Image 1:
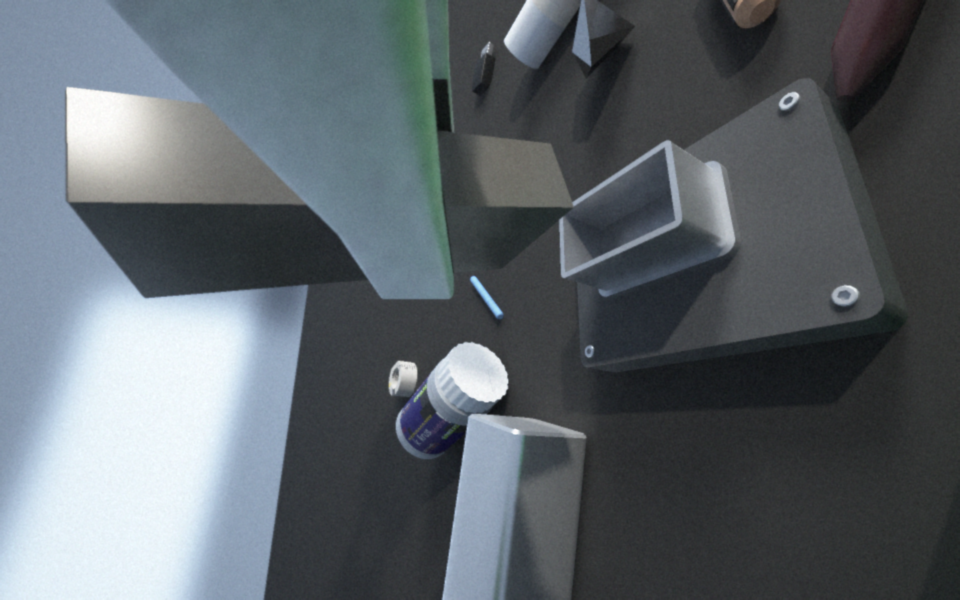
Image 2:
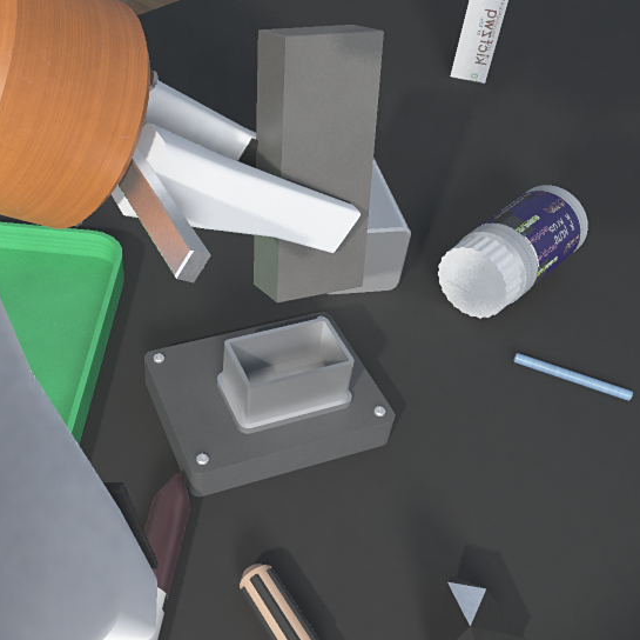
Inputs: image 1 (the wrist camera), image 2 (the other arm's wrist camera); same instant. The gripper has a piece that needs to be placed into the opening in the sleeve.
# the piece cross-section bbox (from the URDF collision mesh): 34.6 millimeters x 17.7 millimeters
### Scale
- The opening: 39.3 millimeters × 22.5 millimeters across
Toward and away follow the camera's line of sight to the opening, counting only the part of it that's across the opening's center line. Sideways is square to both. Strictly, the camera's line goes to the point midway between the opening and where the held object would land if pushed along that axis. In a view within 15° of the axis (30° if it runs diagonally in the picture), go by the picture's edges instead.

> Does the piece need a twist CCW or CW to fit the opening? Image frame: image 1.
It needs a 4° twist CW.

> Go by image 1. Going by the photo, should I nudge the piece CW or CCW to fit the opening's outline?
Nudge it 4° CW.

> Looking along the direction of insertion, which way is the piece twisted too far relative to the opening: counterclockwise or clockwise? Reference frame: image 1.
counterclockwise

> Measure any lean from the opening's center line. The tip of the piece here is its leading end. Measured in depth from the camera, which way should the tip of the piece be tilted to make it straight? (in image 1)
Toward the camera

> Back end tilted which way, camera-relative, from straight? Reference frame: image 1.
Toward the camera.

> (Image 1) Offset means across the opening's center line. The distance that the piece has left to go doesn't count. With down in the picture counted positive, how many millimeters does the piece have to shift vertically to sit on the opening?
-8.2 mm

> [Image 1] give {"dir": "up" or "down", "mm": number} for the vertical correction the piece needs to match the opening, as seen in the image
{"dir": "up", "mm": 8.2}

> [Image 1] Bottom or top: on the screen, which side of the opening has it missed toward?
bottom

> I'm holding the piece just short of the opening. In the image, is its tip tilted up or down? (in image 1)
Up

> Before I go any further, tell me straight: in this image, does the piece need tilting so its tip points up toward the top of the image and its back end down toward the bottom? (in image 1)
No

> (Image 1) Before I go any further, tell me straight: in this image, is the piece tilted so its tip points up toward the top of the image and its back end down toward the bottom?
Yes

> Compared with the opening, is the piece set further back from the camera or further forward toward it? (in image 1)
Further back

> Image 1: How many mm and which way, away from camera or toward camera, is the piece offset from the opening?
1.8 mm away from the camera.
